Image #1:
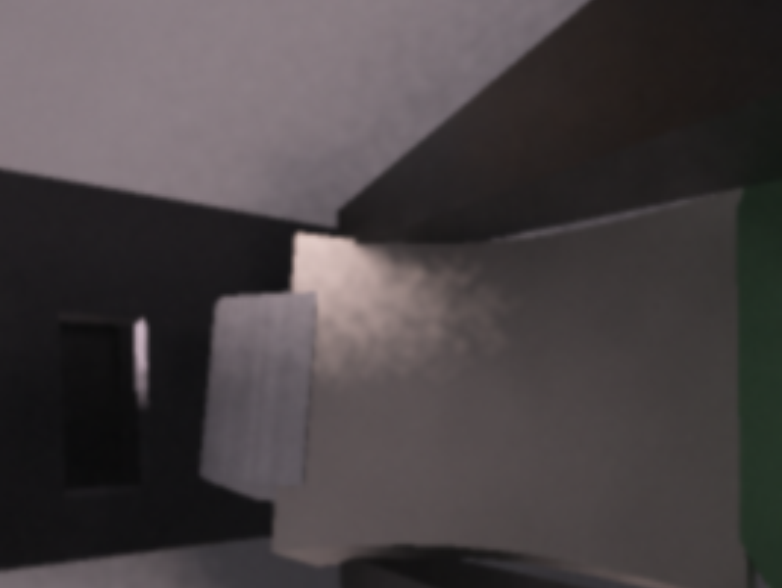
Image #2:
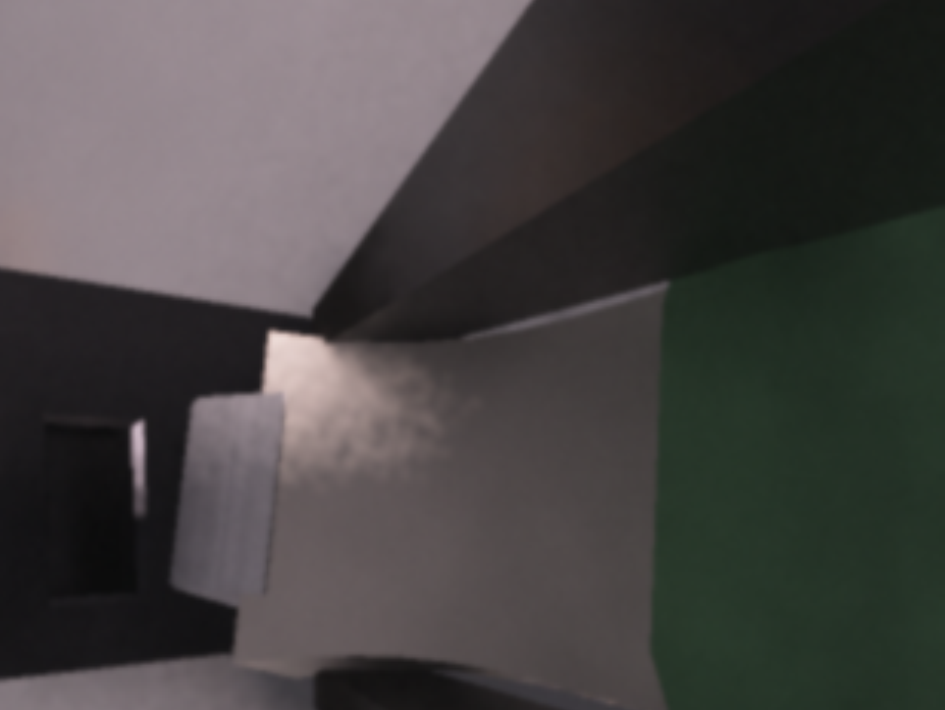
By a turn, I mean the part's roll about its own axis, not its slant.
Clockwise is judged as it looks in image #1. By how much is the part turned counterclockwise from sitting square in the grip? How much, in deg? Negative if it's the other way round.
-13

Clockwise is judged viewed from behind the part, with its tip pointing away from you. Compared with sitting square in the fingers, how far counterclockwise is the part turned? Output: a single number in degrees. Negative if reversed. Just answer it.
-13

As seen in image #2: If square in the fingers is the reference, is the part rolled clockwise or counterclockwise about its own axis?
Clockwise
